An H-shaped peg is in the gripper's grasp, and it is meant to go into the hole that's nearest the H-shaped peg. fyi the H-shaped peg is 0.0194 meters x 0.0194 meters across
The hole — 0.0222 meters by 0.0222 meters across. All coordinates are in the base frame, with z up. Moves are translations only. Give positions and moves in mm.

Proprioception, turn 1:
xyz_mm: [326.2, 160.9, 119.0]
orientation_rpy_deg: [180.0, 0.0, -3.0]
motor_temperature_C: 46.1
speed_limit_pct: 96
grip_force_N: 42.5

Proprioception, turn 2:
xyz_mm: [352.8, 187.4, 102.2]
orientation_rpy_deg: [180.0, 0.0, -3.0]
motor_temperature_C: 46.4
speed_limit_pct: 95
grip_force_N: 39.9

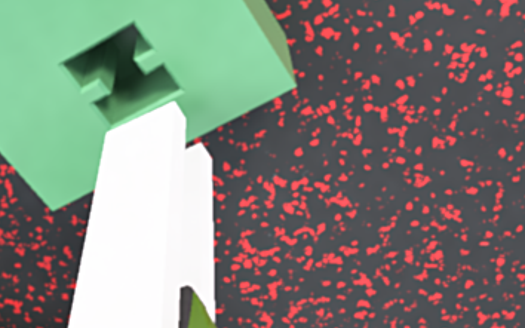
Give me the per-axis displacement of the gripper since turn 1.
[26.6, 26.5, -16.8]

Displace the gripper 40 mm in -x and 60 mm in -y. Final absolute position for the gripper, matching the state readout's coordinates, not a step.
[312.8, 127.4, 102.2]
